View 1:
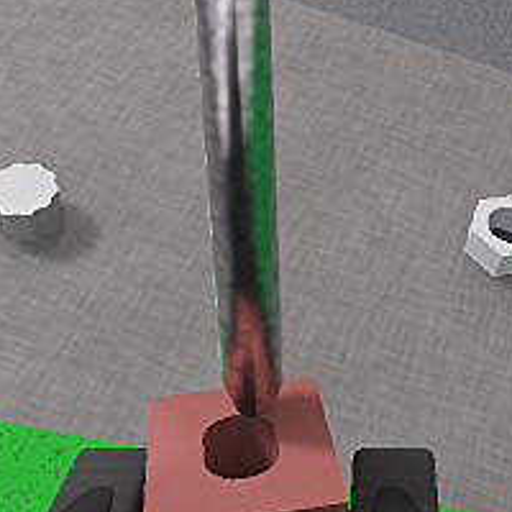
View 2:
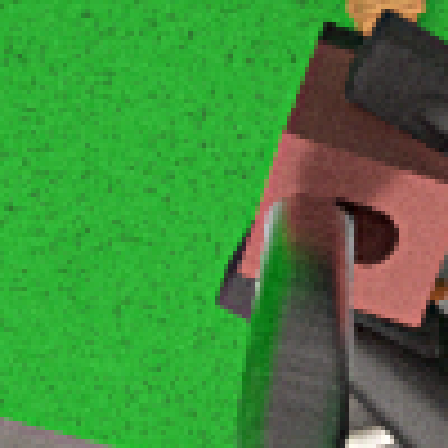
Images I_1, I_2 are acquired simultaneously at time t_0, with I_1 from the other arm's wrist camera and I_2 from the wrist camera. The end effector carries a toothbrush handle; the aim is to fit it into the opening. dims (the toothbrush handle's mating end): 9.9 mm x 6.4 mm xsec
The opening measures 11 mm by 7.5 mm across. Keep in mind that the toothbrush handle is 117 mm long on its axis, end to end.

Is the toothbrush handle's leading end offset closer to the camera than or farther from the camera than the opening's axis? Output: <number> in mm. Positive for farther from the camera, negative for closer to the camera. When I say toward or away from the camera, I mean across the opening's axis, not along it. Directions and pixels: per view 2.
-2

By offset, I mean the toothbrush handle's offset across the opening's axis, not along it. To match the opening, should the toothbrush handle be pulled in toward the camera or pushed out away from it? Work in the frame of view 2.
Pushed out

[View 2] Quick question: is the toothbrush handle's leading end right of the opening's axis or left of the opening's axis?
Left

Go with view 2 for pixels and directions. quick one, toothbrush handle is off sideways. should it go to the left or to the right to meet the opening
to the right
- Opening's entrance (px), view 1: (240, 444)
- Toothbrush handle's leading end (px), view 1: (253, 399)
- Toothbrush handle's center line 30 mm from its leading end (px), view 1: (238, 140)
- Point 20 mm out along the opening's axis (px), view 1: (228, 267)
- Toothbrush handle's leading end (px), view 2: (311, 211)
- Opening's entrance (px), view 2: (352, 232)
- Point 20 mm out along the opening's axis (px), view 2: (335, 310)
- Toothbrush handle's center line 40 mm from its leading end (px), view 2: (295, 394)
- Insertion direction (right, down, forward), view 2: [-0.03, -0.37, 0.93]
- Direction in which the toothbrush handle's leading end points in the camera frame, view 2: [-0.10, -0.39, 0.91]
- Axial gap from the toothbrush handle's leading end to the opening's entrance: 2 mm
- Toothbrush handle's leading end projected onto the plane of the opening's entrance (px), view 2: (313, 205)
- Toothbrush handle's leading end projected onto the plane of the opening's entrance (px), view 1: (254, 413)

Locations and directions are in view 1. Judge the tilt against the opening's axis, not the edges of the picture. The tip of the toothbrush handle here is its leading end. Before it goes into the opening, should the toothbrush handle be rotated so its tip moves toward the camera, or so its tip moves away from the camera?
It should be rotated so its tip moves toward the camera.

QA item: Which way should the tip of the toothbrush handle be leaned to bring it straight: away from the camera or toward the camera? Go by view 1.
The tip should be leaned 4° toward the camera.
